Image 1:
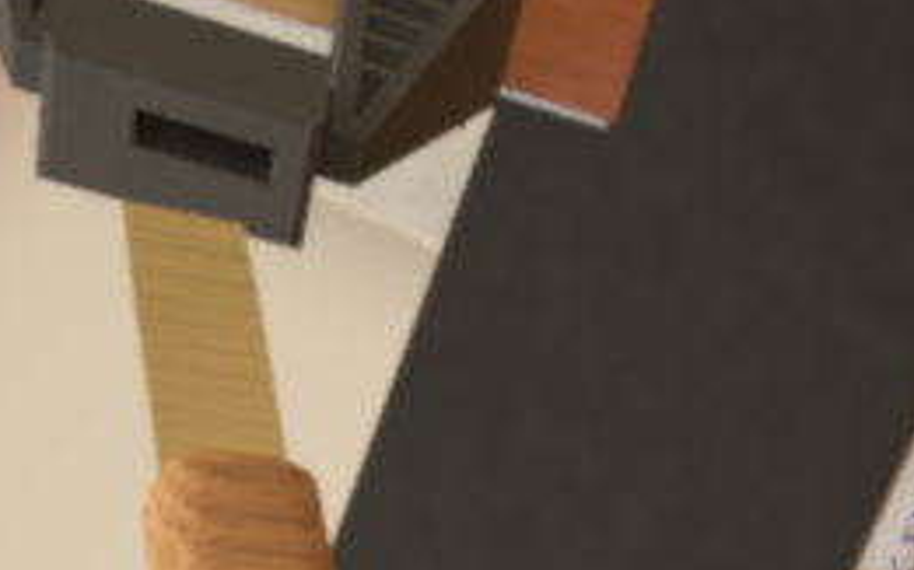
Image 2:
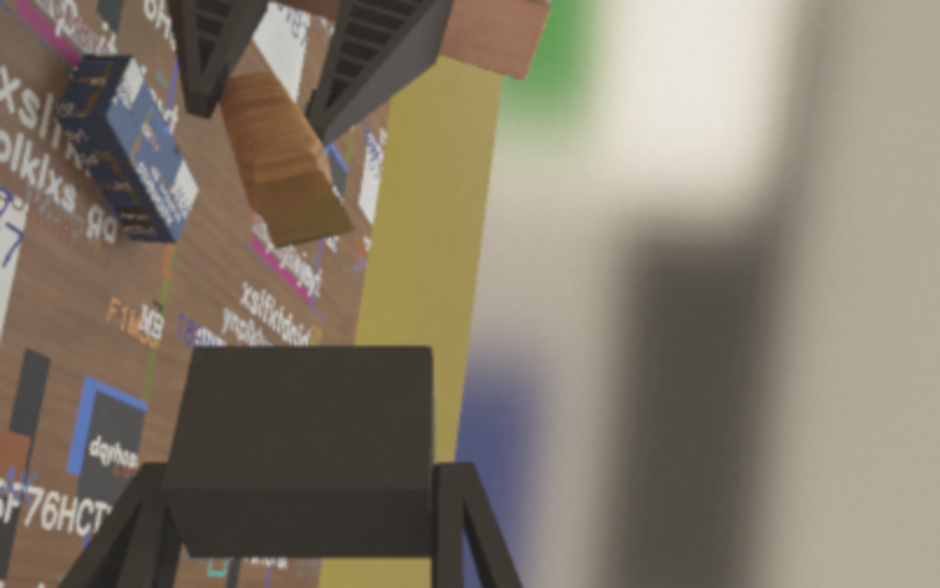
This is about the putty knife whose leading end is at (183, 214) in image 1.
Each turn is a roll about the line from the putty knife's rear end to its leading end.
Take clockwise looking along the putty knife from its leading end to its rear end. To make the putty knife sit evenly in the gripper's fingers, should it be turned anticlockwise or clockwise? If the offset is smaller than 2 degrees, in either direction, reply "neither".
clockwise

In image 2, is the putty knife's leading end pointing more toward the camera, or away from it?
toward

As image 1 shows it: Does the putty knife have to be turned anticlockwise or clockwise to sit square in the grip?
anticlockwise
